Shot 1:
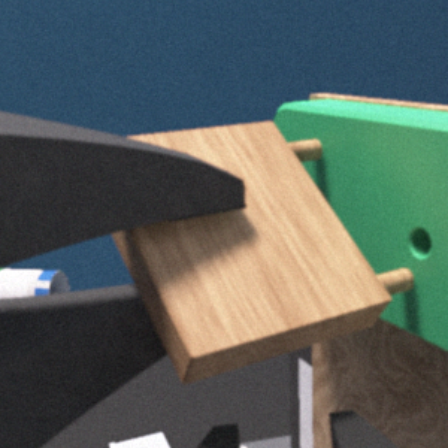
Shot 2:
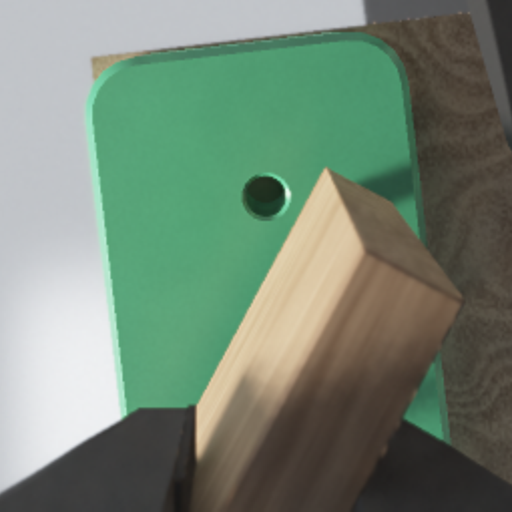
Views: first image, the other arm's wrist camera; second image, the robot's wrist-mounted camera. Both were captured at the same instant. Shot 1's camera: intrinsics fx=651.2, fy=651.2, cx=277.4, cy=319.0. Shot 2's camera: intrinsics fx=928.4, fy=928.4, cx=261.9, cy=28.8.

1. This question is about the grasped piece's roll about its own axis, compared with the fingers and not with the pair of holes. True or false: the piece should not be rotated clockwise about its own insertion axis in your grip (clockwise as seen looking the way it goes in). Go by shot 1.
True
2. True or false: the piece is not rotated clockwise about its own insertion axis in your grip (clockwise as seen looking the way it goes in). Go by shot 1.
False
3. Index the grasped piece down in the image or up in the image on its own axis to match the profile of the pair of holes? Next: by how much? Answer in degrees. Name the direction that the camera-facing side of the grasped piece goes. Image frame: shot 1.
Up, 35°
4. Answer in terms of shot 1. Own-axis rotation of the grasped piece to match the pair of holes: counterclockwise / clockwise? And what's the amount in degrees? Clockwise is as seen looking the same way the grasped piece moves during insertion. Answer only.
Counterclockwise, 35°
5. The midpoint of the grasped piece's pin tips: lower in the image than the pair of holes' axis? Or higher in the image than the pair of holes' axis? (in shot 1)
Higher
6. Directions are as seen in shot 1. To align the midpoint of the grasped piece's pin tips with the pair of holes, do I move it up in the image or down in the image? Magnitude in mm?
Down, 2.7 mm
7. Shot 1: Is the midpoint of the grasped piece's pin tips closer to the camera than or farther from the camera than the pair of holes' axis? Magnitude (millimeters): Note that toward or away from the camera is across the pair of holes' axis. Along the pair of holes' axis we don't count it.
Closer, 2.1 mm
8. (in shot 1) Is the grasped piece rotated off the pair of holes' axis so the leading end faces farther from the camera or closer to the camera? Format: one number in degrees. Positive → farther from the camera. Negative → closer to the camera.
0
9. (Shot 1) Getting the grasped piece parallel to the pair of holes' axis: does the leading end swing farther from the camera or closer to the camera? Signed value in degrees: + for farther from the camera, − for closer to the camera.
0
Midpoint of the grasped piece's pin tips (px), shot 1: [360, 210]
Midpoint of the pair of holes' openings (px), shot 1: [357, 222]
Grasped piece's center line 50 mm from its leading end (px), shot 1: [181, 246]
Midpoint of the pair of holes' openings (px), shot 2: [282, 340]
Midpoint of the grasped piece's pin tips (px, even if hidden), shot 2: [261, 336]
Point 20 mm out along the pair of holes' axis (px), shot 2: [286, 390]
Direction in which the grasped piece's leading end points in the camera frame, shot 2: [0.00, 0.00, 1.00]
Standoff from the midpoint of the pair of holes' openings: 0.2 mm
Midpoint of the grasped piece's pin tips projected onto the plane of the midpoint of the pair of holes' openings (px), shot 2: [261, 335]
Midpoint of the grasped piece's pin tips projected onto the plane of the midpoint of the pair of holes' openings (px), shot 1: [360, 210]
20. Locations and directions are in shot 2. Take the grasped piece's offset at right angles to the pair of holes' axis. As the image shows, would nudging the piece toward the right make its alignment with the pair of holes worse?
No
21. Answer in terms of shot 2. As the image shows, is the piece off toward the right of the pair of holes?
No
